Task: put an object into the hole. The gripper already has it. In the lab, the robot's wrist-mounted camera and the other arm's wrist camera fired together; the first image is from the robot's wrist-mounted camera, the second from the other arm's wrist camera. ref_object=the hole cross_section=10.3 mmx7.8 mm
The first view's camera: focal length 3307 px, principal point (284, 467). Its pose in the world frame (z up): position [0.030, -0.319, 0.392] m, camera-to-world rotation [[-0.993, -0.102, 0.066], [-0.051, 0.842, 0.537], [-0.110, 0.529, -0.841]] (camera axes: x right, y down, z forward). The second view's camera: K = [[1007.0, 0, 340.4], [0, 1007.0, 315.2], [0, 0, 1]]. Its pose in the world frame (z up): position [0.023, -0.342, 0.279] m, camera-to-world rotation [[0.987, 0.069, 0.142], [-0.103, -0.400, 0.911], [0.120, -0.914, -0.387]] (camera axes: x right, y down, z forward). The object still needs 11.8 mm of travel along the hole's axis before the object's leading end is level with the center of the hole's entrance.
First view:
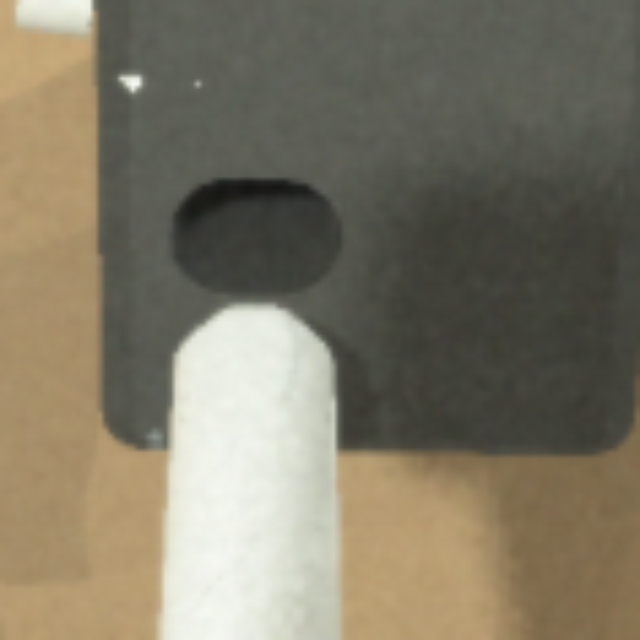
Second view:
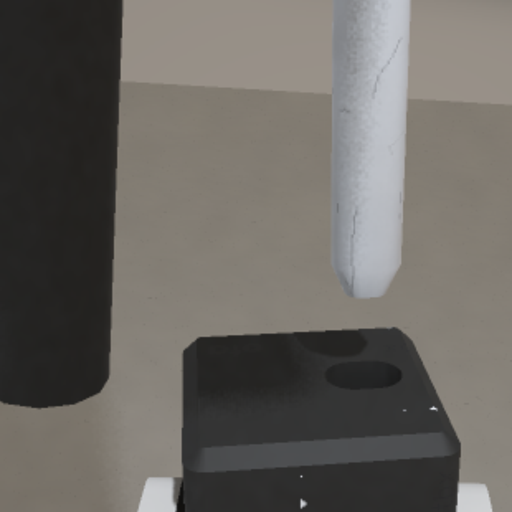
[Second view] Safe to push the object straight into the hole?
Yes. It's lined up and straight, so guide it straight in.
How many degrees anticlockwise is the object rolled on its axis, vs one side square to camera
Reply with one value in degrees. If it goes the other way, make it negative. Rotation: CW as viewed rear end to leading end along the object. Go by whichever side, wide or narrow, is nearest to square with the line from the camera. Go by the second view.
10
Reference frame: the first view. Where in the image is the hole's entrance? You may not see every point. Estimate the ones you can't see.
(255, 237)
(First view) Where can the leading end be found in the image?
(254, 335)
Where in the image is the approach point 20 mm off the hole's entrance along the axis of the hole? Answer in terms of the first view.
(253, 411)
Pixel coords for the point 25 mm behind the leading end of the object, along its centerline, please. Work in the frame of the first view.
(251, 585)
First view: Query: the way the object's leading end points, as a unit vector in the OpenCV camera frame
[0.00, -0.53, 0.85]
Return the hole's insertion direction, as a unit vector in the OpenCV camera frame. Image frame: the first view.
[0.00, -0.53, 0.85]
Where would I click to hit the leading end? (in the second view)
(365, 291)
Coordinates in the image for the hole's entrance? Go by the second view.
(363, 374)
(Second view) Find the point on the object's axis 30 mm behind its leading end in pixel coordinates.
(370, 49)
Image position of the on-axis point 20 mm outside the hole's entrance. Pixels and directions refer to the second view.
(366, 230)
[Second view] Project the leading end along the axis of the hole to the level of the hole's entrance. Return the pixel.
(363, 374)
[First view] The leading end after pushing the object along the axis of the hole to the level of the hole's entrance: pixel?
(255, 237)
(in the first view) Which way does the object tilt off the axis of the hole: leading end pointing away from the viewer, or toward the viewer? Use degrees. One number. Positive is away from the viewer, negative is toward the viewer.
0
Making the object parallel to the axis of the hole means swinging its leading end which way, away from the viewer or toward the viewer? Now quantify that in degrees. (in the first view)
0°
